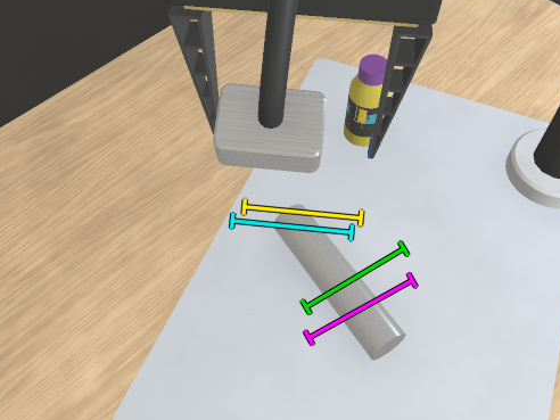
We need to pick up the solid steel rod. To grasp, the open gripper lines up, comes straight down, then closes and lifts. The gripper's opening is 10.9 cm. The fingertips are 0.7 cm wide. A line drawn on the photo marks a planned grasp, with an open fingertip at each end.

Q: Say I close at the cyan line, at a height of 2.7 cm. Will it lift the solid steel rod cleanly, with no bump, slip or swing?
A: No.
